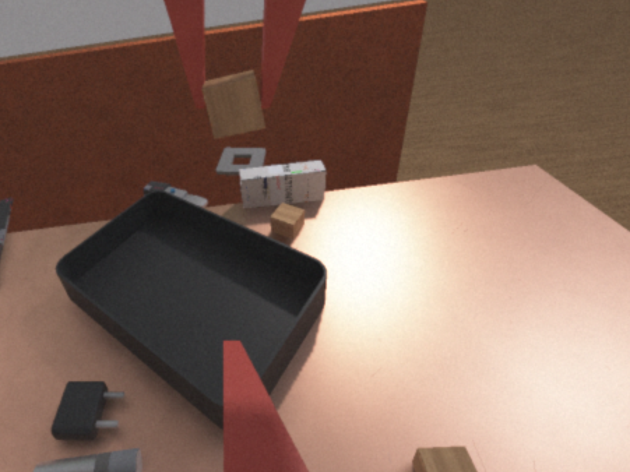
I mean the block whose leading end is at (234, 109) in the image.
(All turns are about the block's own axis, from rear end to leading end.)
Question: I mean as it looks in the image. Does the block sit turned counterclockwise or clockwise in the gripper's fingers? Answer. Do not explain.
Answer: Counterclockwise
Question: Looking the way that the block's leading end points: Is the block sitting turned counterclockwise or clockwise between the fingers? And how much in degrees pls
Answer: Clockwise, 13°
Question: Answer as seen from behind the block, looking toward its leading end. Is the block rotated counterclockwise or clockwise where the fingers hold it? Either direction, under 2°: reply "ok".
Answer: Clockwise
